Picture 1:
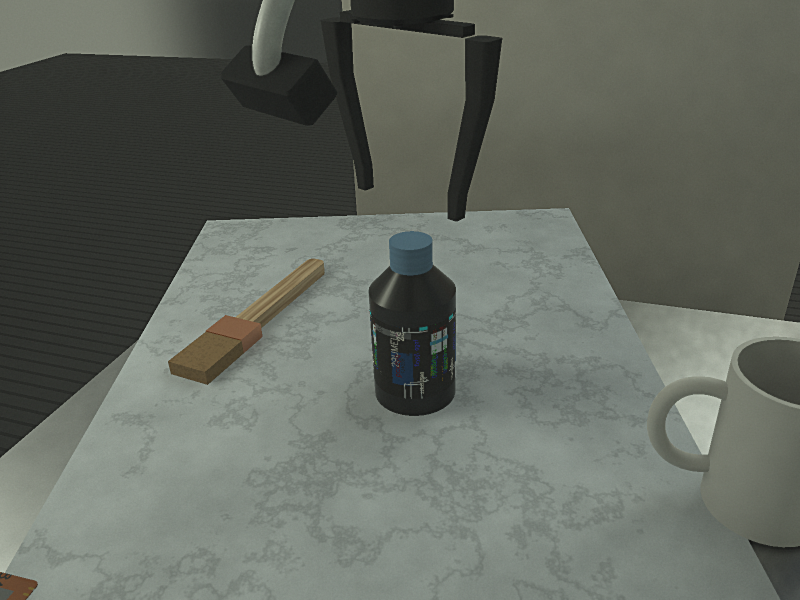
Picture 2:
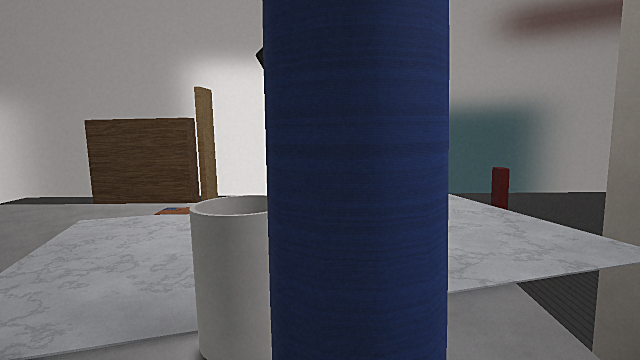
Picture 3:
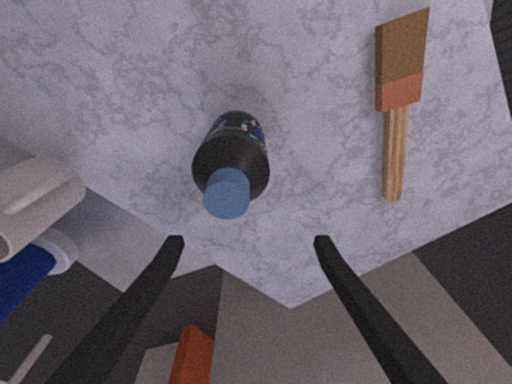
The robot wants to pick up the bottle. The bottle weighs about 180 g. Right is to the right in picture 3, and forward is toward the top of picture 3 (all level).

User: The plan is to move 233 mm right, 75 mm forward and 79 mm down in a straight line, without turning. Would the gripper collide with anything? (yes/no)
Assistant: no
